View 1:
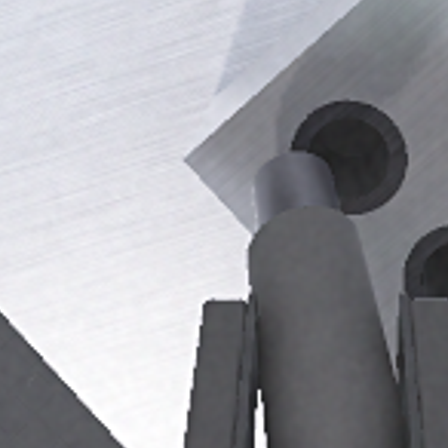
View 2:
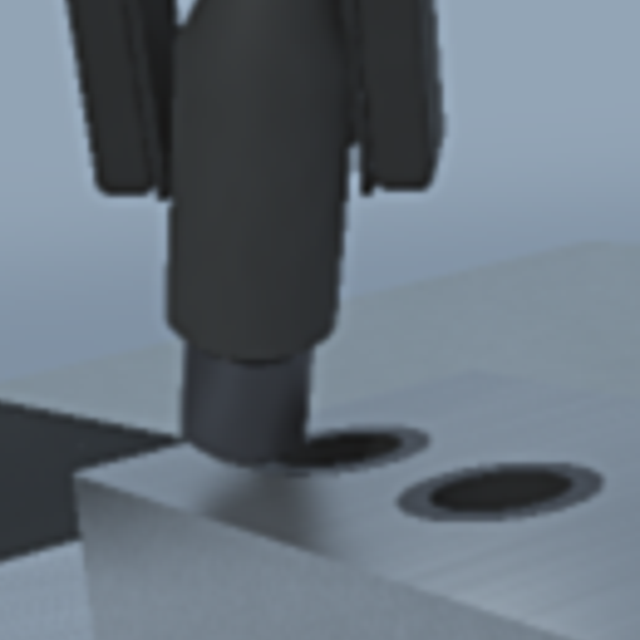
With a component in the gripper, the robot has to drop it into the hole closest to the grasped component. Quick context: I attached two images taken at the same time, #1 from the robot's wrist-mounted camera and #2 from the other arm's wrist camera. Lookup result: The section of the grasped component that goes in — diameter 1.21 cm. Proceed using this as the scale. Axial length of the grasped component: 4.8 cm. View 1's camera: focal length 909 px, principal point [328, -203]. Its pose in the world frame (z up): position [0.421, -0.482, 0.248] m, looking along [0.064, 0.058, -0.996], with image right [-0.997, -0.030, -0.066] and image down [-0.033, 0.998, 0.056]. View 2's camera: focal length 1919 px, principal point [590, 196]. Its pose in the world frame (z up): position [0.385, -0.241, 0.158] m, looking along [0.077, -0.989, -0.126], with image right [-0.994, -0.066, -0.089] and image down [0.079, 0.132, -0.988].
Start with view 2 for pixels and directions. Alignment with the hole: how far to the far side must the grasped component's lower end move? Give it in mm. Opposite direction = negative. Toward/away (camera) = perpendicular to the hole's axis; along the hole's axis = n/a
0
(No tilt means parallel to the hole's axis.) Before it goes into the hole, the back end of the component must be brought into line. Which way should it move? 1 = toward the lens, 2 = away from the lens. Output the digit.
2
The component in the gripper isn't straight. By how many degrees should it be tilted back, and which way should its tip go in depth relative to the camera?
21°, tip toward the camera
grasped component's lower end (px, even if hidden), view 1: [291, 175]
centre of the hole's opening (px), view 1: [348, 157]
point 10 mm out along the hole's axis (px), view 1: [345, 189]
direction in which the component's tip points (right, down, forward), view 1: [-0.17, -0.36, 0.92]
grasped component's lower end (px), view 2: [243, 441]
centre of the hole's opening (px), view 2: [338, 450]
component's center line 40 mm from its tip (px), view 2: [269, 54]
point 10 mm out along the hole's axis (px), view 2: [327, 348]
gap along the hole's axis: 2 mm
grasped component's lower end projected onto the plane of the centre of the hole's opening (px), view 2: [245, 462]
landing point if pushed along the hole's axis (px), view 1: [292, 168]
